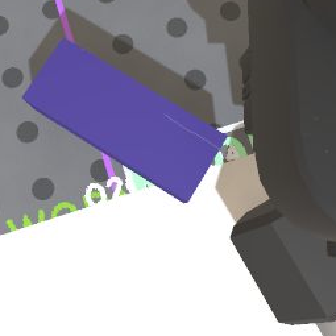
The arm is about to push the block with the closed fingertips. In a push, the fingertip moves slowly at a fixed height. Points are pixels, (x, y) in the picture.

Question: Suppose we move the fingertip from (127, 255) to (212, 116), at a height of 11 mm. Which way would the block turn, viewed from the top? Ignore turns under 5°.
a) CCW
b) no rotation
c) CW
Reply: a

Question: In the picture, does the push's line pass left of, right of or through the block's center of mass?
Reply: Right of it

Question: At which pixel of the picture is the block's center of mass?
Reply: (124, 122)

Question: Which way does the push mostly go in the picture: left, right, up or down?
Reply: up
